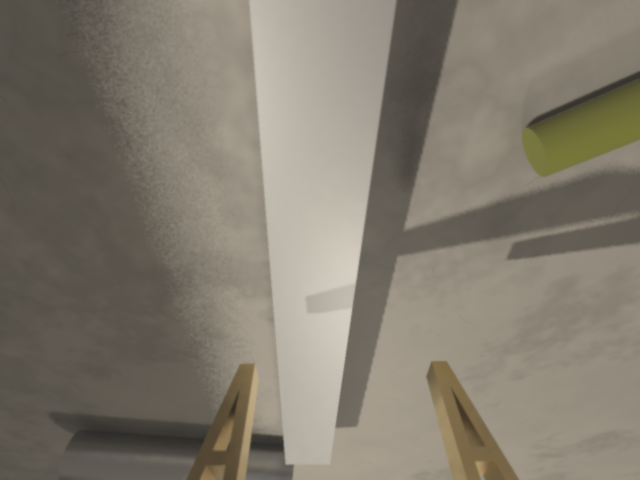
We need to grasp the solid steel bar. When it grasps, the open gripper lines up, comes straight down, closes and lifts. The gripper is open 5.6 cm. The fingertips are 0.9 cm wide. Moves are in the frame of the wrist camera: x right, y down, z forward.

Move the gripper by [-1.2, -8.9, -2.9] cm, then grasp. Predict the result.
It swings in the fingers, since they grip too far from its center of mass.

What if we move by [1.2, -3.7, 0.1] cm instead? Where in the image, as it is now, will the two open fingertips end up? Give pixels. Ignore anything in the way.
[293, 256] and [463, 254]

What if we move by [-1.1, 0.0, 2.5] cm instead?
[240, 347] and [381, 345]

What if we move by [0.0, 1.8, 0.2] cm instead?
[258, 422] and [426, 420]

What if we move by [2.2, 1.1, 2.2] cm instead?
[323, 376] and [466, 374]

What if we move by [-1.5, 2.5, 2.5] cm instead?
[231, 409] and [371, 407]

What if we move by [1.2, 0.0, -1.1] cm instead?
[290, 385] and [480, 382]
